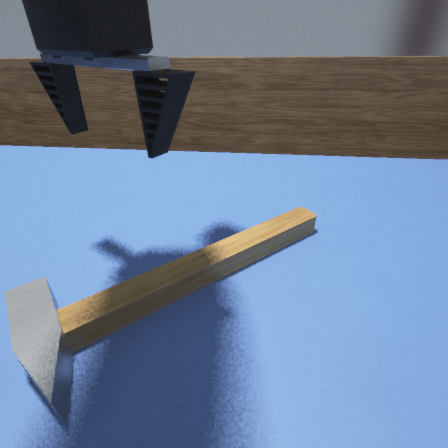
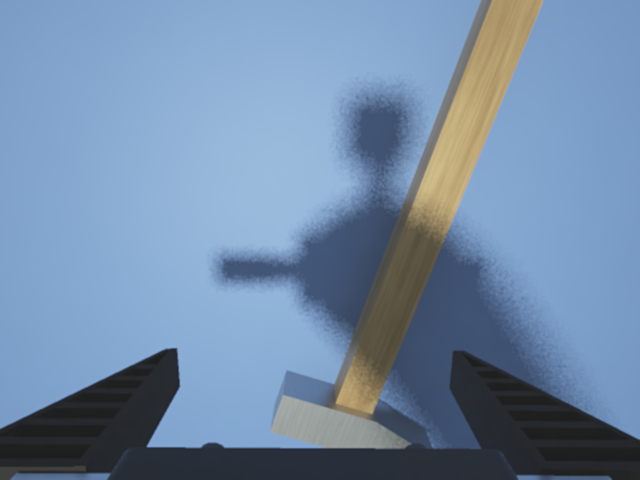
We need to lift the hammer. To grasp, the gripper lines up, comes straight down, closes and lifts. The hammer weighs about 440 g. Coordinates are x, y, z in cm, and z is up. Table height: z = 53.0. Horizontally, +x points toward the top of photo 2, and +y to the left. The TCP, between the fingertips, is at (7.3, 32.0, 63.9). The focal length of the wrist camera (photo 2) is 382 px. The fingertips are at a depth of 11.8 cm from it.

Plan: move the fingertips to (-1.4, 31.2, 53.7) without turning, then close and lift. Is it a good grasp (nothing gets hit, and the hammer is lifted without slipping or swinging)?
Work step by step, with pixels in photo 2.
Open fingertips: (261, 405) and (397, 406)
Their height above the table: 0.7 cm
Way in: clear.
The fingers overlap it by 1.8 cm from their tips.
Width at the pads: 7.2 cm
Once gripped, the pads press on it about 10° from head-on.
Weight: about 440 g
Center of mass: (351, 393), 1.5 cm horizontally from the middle of where it's gripped
The pads can hold that.
Answer: Yes.

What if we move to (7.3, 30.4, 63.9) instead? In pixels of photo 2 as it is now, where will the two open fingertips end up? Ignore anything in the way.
(230, 367) and (501, 369)

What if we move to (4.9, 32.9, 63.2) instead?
(162, 421) and (410, 423)
